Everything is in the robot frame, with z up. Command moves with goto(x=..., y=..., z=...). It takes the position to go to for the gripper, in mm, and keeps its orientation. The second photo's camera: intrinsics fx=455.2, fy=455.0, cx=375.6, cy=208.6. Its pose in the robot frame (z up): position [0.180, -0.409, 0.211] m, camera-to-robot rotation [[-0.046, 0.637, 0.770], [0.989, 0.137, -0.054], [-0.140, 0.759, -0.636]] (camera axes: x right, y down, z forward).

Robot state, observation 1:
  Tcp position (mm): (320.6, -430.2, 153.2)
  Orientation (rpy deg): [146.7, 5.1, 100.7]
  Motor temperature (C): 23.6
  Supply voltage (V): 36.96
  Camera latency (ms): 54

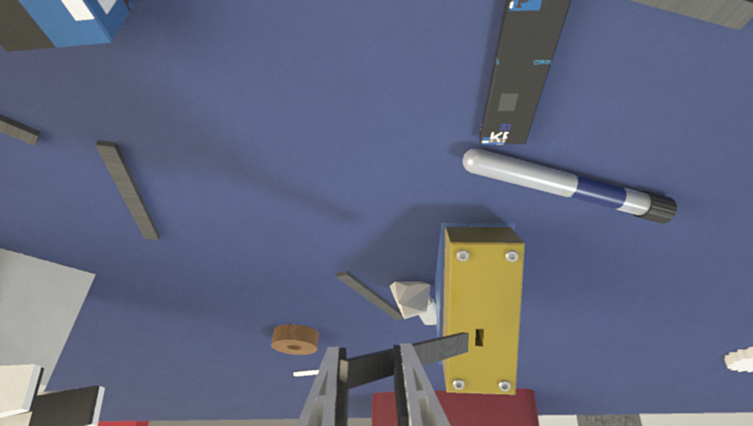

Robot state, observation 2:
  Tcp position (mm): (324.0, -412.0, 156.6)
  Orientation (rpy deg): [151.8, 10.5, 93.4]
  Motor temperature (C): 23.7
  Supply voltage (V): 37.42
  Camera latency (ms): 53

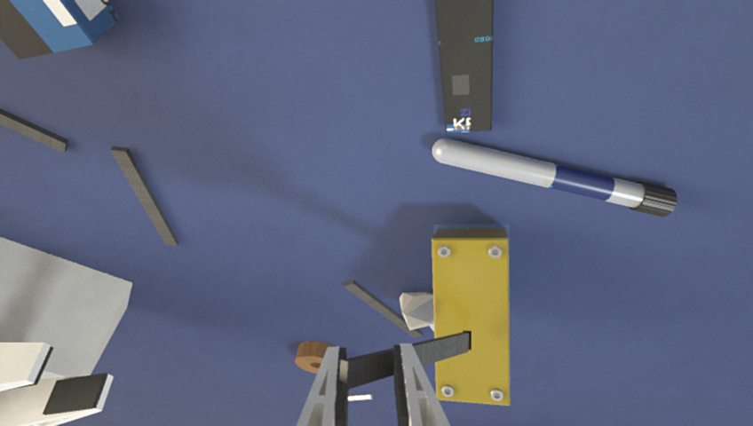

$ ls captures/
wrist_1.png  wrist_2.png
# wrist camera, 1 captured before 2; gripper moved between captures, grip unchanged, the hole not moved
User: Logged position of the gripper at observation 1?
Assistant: (320.6, -430.2, 153.2)
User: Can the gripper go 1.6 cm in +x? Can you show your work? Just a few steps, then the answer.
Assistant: Now at (324.0, -412.0, 156.6)
Move by (16.0, 0.0, 0.0)
x: 324.0 + 16.0 = 340.0
y: -412.0 + 0.0 = -412.0
z: 156.6 + 0.0 = 156.6
=> goto(x=340.0, y=-412.0, z=156.6)
